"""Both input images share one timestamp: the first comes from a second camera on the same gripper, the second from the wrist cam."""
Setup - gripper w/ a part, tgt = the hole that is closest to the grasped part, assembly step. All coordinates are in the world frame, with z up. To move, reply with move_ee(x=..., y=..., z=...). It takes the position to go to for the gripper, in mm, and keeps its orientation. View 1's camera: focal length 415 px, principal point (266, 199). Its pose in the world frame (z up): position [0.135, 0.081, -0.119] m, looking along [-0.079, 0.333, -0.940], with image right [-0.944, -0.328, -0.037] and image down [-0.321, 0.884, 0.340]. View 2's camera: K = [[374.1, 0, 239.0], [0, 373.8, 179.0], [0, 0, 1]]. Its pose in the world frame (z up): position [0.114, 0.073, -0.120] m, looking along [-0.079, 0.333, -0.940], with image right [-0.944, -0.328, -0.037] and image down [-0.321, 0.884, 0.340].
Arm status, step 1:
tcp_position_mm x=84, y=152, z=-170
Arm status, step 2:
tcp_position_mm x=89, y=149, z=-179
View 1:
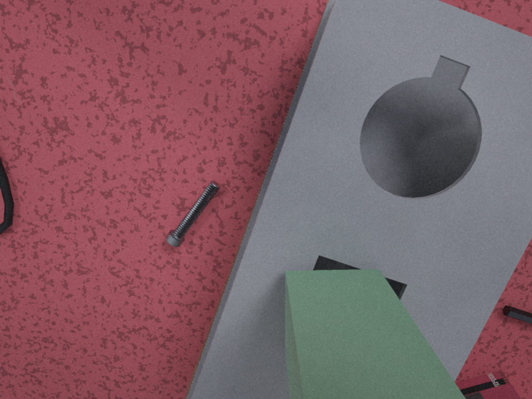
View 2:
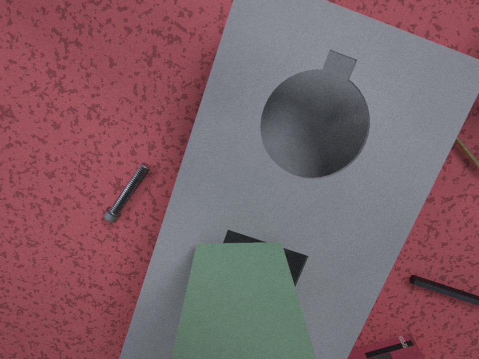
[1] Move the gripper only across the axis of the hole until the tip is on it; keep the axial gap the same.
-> move_ee(x=83, y=148, z=-179)
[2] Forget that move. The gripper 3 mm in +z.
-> move_ee(x=89, y=149, z=-176)
